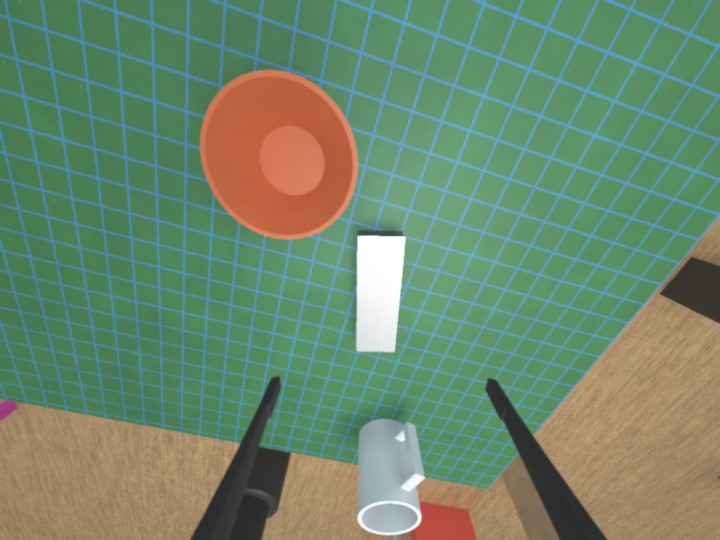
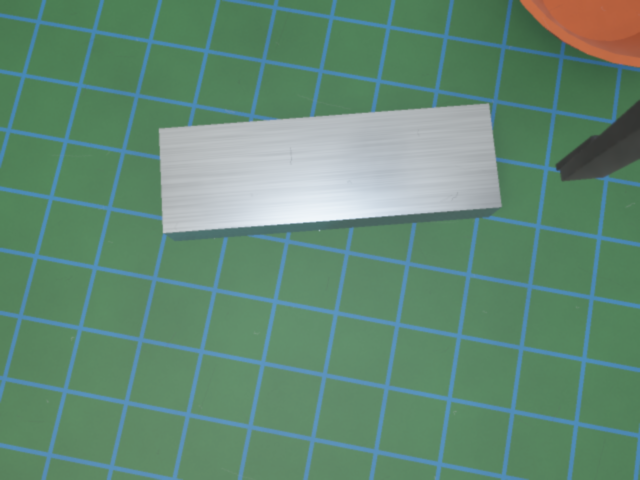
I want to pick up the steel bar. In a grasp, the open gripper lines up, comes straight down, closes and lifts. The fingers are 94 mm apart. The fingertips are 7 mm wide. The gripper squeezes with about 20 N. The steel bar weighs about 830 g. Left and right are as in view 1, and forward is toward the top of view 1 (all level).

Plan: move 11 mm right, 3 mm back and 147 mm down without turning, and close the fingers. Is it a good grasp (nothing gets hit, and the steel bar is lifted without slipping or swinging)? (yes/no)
no

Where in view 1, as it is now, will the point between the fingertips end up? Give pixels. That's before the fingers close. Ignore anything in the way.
[383, 263]

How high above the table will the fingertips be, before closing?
11 mm
